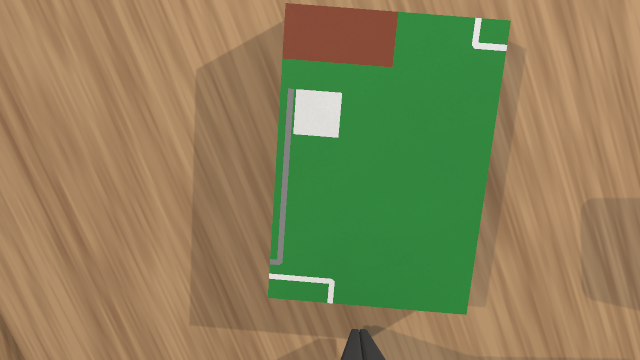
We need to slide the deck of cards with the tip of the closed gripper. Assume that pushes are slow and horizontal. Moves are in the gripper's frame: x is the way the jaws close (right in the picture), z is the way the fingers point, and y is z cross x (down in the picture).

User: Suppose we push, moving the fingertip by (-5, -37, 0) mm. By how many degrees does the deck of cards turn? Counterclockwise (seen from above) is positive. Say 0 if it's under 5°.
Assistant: -6
